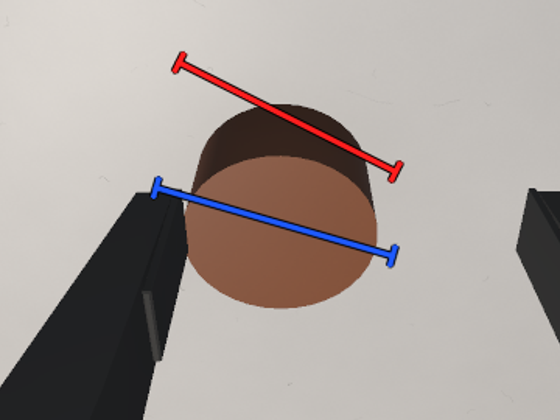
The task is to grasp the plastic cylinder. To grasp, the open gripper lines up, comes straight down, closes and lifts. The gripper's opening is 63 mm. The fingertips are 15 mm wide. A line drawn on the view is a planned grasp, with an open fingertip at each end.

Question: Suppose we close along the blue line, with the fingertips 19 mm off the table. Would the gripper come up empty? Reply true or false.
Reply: false
